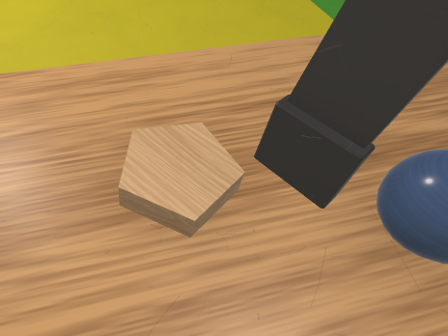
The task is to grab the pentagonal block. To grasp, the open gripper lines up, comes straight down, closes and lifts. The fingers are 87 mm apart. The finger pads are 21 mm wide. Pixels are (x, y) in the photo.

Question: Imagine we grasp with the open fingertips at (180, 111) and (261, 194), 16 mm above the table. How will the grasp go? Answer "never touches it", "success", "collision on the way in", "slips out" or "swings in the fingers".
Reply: success
